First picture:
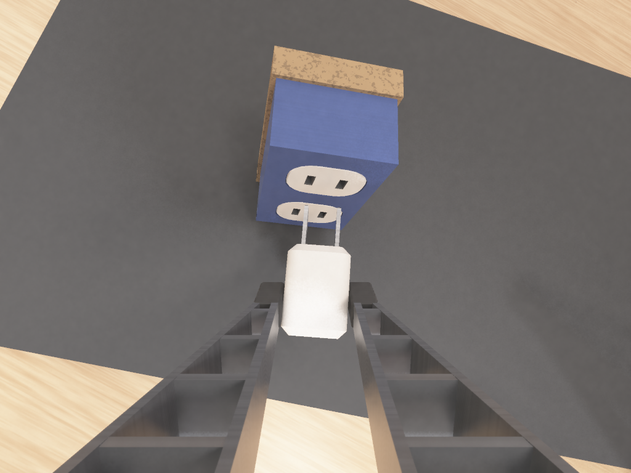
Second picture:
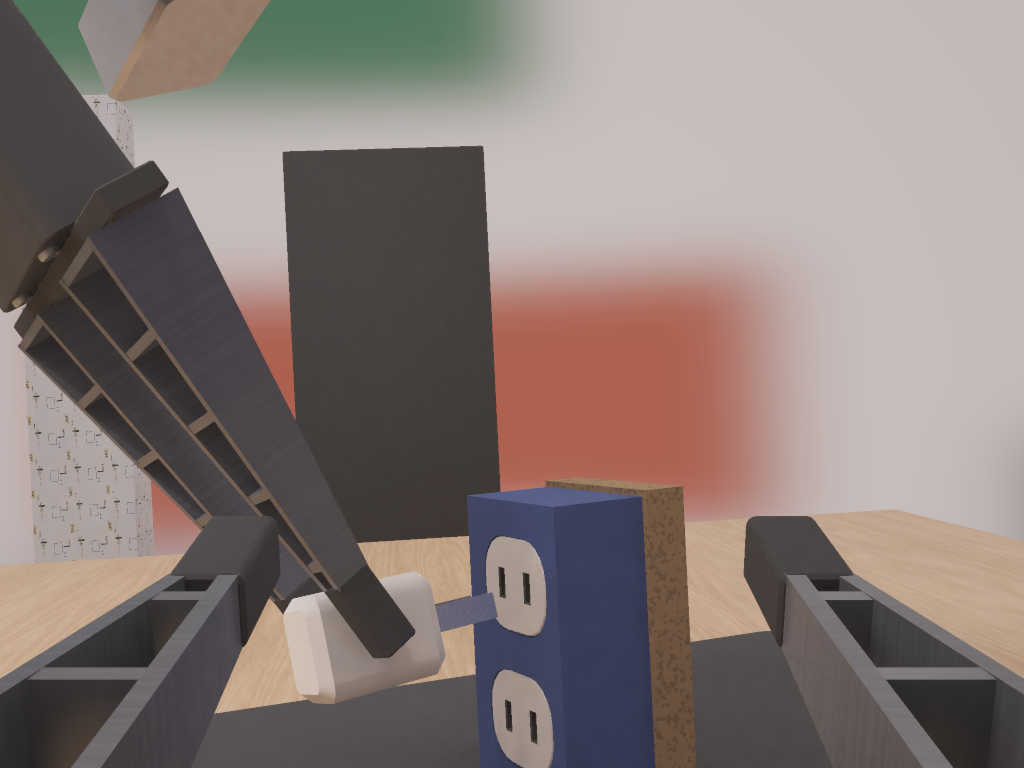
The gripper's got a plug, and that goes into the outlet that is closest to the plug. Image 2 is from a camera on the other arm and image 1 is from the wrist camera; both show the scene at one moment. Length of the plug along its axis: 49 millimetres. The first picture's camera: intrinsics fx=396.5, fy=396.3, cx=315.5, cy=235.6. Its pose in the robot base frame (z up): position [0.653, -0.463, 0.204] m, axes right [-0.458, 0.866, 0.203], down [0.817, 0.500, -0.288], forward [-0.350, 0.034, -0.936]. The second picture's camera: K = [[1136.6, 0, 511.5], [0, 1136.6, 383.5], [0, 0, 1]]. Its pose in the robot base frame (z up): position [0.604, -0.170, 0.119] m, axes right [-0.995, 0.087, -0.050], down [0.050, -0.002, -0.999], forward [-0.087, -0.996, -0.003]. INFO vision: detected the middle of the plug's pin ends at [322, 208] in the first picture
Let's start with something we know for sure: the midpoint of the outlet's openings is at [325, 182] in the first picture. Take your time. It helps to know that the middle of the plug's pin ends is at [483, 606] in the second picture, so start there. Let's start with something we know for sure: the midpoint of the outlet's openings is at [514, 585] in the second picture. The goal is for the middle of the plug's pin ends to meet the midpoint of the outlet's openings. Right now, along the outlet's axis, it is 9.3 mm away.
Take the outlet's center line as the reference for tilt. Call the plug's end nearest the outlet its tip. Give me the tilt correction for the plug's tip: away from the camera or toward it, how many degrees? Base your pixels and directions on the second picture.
Away from the camera, 2°
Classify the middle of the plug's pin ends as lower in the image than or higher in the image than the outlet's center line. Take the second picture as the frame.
Lower
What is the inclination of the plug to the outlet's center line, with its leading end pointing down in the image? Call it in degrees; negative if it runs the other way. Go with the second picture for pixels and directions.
-5
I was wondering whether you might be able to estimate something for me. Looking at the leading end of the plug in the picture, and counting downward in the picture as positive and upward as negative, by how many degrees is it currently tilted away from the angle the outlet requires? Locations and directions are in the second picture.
-5°
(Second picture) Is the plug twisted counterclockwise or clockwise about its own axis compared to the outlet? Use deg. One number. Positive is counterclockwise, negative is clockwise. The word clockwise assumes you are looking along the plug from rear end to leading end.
+12
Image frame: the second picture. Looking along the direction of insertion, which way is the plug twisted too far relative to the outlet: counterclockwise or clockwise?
counterclockwise
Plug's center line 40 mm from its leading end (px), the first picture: [315, 311]
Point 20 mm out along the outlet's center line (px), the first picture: [323, 231]
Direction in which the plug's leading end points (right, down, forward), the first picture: [0.07, -0.97, 0.23]
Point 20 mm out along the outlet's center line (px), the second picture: [445, 596]
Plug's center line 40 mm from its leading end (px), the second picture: [337, 643]
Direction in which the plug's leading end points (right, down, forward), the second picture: [0.86, -0.13, 0.49]
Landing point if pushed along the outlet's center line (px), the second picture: [515, 600]
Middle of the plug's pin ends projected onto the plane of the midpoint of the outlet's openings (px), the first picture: [323, 186]
